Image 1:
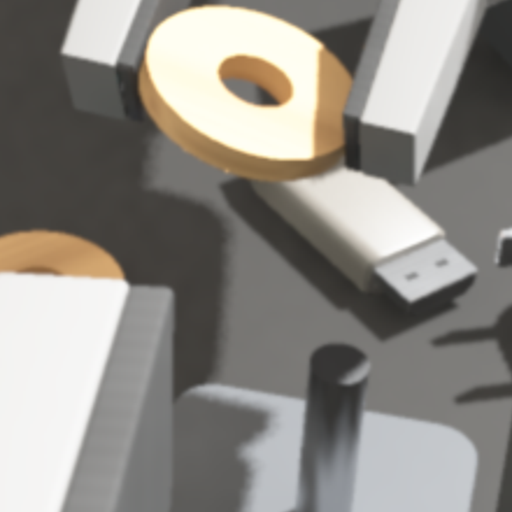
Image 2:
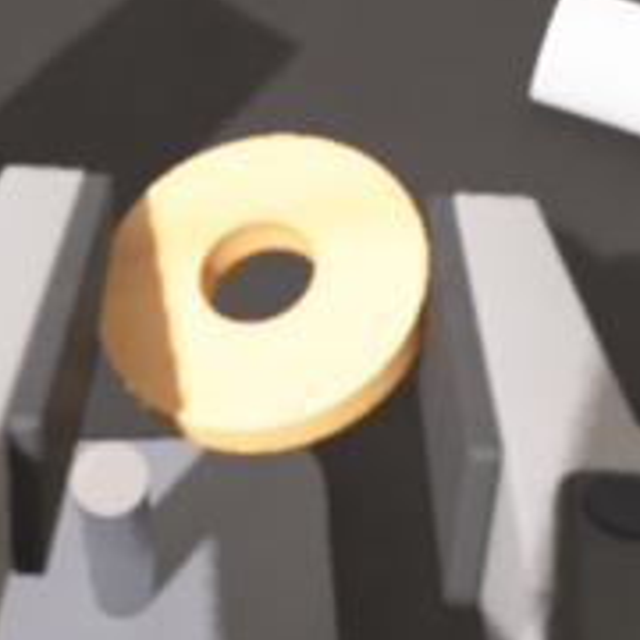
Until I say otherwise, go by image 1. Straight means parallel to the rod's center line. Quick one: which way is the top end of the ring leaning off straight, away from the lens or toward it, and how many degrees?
Toward the lens, 2°

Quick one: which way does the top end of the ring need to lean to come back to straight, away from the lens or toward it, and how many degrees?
Away from the lens, 2°

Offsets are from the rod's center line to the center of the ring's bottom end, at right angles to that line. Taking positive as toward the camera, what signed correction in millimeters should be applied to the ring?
+3.9 mm

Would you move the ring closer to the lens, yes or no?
Yes

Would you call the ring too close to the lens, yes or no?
No

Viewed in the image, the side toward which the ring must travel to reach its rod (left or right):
Right

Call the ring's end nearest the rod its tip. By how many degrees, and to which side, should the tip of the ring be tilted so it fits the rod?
15° to the right

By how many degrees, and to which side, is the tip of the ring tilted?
15° to the left
